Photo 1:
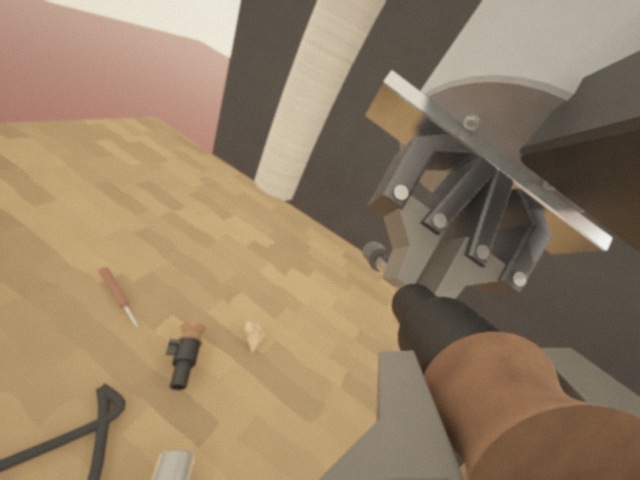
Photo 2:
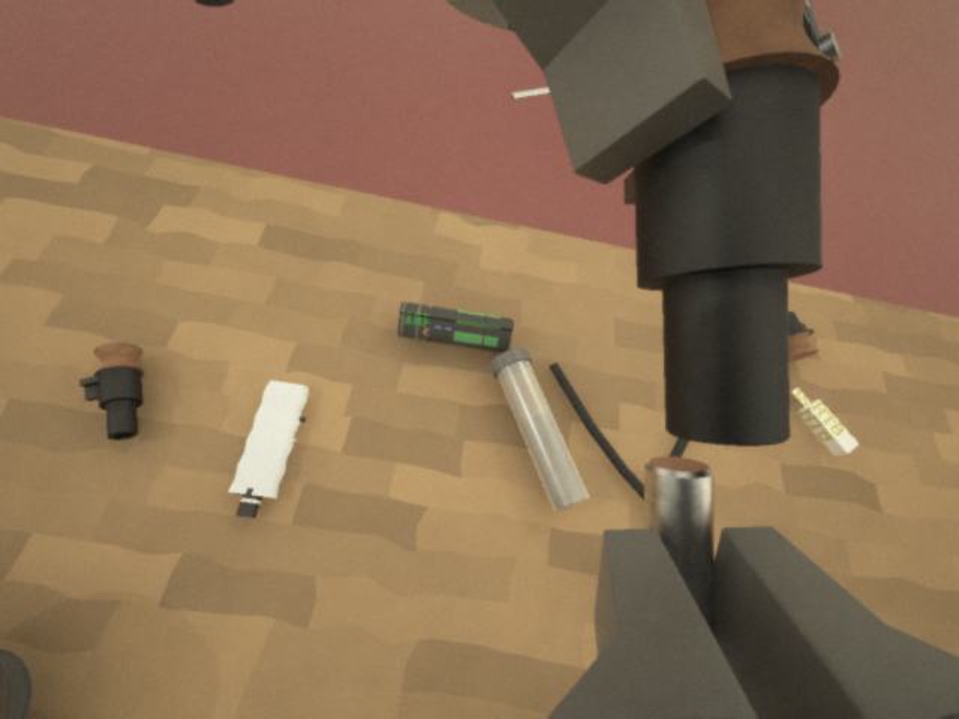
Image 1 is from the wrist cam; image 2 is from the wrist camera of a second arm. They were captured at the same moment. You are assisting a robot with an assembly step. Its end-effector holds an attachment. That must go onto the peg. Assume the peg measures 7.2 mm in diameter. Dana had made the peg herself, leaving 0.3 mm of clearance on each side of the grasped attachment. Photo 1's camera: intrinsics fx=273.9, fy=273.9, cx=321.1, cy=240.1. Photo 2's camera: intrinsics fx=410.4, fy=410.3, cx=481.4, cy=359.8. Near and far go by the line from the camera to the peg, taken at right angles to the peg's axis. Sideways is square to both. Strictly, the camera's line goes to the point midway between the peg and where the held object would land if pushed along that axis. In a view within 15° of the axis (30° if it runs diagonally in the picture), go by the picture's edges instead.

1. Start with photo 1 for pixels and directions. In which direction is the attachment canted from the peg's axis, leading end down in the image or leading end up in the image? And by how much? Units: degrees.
Up, 1°

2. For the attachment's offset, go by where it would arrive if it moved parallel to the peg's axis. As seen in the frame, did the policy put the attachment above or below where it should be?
Above

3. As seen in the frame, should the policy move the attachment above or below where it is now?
Below

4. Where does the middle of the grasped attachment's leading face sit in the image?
(412, 303)

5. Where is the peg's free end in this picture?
(423, 309)

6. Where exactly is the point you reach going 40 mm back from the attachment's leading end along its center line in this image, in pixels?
(509, 423)

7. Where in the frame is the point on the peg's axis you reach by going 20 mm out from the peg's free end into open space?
(454, 346)

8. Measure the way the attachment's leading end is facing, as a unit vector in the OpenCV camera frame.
[0.01, -0.16, 0.99]

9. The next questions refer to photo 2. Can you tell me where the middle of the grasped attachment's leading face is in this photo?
(723, 434)

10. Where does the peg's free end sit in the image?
(678, 463)

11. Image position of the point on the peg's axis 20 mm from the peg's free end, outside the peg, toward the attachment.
(677, 287)

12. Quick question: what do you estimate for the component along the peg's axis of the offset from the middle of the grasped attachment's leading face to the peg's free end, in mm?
3.3 mm

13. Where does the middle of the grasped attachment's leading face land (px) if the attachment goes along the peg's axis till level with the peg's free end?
(723, 463)

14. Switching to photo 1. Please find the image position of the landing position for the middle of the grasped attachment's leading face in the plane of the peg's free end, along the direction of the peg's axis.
(409, 299)
